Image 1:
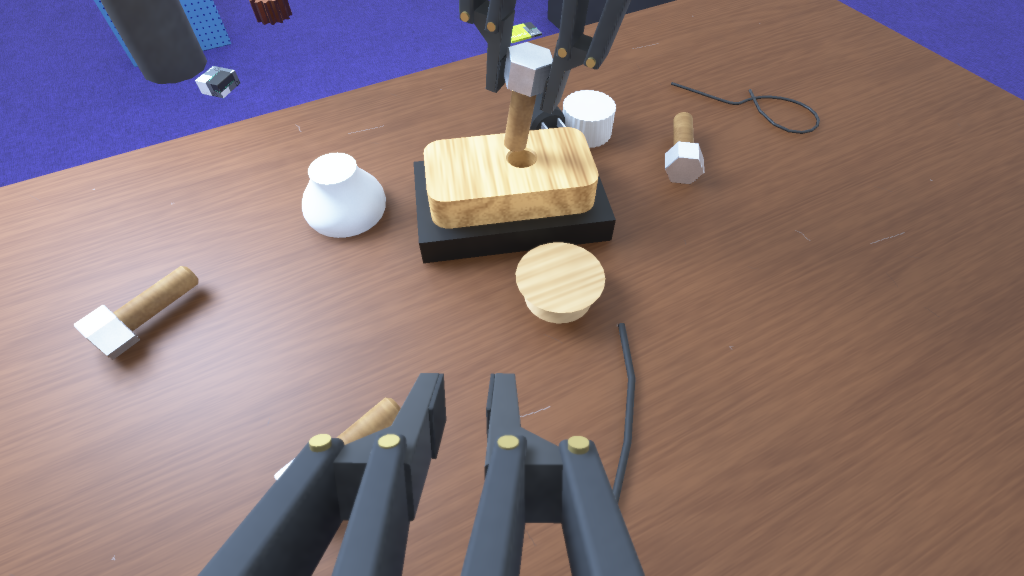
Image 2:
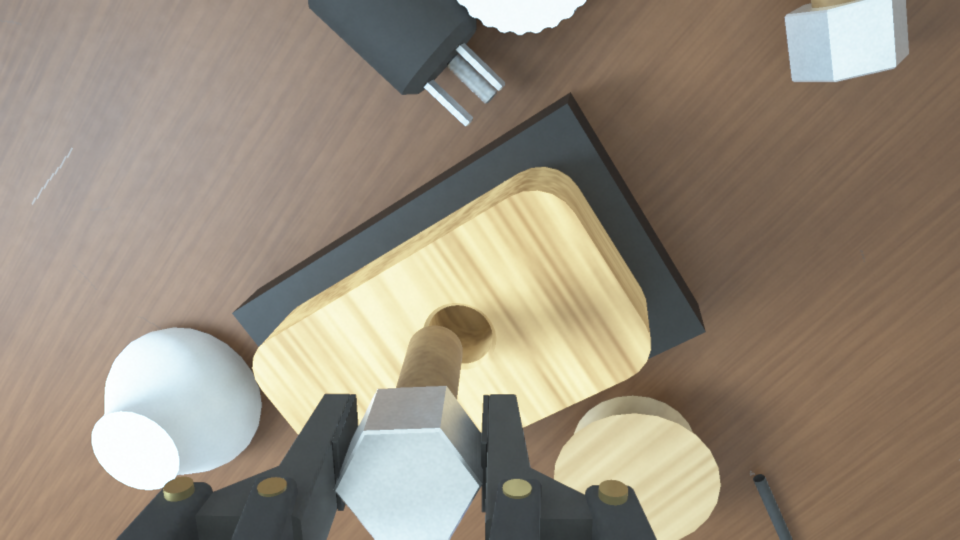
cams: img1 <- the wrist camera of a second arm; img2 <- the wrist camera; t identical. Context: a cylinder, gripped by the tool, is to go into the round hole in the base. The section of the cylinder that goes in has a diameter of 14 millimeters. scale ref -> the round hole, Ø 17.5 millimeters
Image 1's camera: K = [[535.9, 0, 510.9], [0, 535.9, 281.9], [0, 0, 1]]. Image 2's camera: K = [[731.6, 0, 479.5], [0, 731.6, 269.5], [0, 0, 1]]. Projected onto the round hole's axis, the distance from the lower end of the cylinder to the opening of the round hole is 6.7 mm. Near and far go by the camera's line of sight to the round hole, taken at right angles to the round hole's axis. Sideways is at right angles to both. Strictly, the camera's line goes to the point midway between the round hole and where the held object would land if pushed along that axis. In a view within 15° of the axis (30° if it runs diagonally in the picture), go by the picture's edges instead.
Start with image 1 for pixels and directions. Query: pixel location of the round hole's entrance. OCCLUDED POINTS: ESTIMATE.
(521, 157)
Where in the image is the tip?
(514, 146)
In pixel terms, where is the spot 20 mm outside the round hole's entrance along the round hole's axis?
(522, 130)
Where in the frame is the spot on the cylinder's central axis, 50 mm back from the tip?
(527, 72)
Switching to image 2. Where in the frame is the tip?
(435, 347)
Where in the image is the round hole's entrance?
(459, 336)
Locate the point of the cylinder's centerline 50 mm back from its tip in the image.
(413, 455)
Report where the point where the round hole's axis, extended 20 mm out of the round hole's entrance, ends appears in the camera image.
(444, 375)
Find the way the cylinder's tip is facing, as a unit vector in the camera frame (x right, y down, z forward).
[0.03, -0.32, 0.95]
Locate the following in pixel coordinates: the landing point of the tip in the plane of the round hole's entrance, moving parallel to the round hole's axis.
(441, 335)
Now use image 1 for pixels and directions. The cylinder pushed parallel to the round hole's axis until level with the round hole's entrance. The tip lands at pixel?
(514, 155)
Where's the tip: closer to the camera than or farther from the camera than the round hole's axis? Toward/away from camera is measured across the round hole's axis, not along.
farther
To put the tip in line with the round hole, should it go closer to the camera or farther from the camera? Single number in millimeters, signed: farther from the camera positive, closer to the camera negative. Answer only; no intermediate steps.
-2.0
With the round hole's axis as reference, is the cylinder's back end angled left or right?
right
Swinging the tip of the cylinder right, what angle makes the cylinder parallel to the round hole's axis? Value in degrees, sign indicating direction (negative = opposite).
+8
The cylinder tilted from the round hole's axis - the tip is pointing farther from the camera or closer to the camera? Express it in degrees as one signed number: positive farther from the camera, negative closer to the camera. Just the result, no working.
-1
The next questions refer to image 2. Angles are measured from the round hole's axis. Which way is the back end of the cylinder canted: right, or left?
It's canted right.
